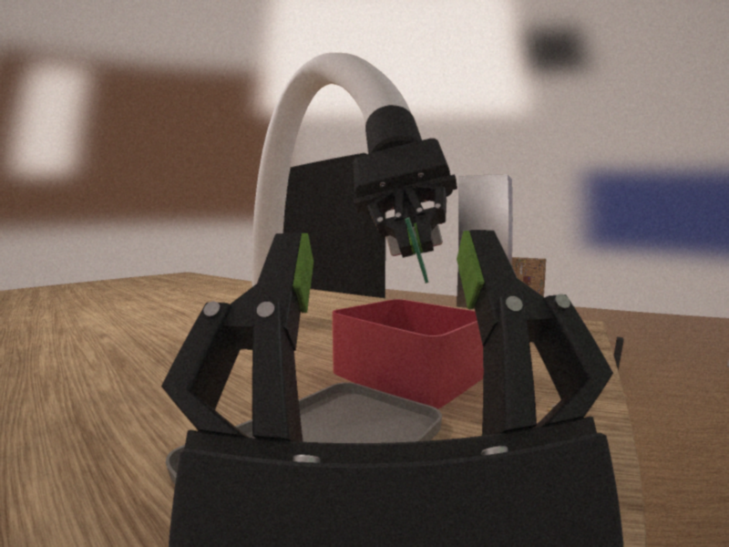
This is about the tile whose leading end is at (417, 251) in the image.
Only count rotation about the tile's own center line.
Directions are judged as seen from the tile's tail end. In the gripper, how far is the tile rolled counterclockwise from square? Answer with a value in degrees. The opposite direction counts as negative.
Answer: -5
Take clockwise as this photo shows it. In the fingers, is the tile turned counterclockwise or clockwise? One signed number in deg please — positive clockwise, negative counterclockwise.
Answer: -5
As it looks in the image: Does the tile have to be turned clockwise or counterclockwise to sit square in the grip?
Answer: Clockwise
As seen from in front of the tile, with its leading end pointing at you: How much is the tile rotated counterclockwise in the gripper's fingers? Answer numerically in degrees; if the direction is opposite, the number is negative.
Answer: 5
